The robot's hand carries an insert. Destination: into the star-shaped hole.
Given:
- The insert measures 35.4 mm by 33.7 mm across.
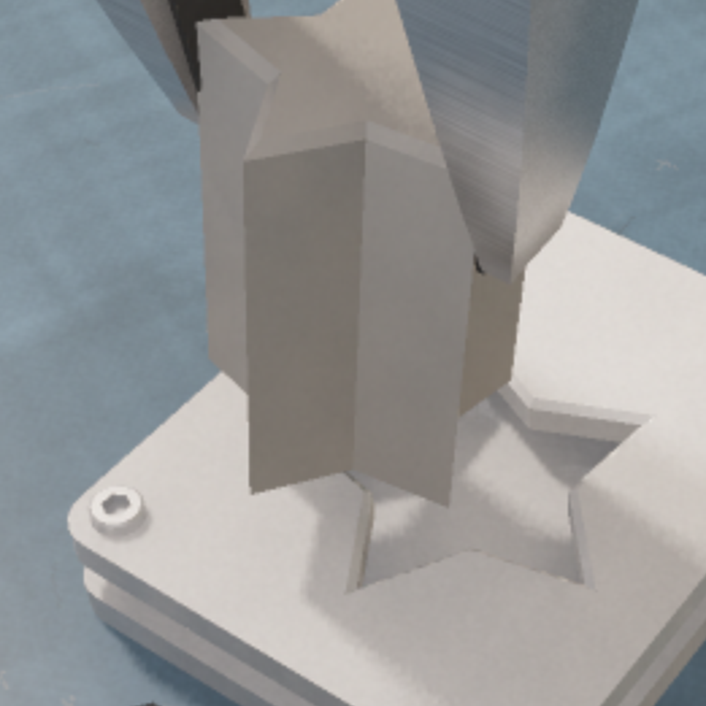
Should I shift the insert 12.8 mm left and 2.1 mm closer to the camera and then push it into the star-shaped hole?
No. That move goes the wrong way. Swing the insert's tail end 5° left, pivoting on its bottom. Move the insert 12.8 mm right and 2.1 mm closer to the camera. Then push it straight in.
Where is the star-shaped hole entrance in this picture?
[470, 463]
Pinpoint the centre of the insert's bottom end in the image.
[358, 411]
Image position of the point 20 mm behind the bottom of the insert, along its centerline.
[363, 283]
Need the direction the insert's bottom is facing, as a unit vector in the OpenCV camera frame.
[-0.13, 0.66, 0.74]
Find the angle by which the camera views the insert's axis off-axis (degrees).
44
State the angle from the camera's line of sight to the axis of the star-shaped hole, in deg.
41
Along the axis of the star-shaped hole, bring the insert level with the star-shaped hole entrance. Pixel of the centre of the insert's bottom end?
[362, 456]
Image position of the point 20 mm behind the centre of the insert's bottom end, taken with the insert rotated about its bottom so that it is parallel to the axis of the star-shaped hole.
[346, 285]
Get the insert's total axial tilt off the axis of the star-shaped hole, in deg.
5
